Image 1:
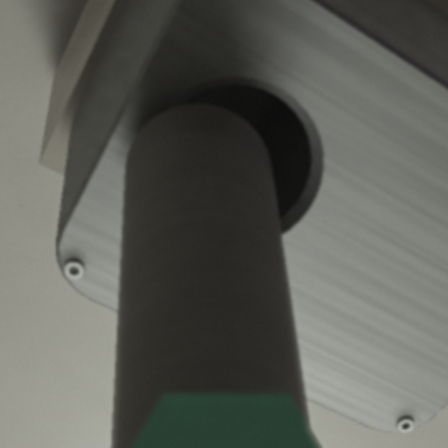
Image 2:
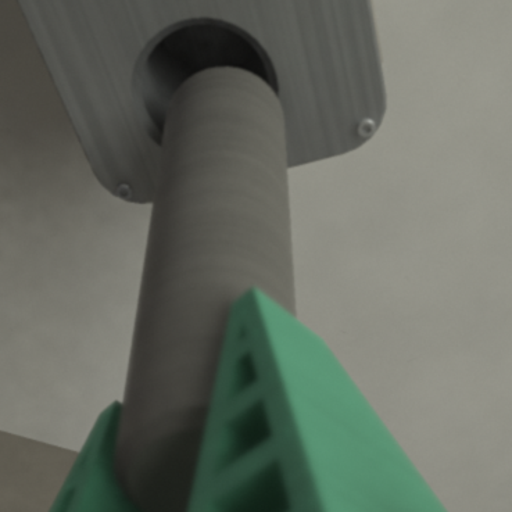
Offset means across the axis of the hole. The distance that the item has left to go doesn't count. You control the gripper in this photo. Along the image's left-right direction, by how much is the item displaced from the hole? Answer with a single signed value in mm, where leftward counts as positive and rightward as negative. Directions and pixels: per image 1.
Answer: +6.5 mm
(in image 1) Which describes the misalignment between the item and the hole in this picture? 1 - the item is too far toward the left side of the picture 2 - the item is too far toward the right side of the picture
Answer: 1
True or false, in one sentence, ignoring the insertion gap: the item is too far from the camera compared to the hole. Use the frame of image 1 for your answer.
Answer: False, it is not too far from the camera.
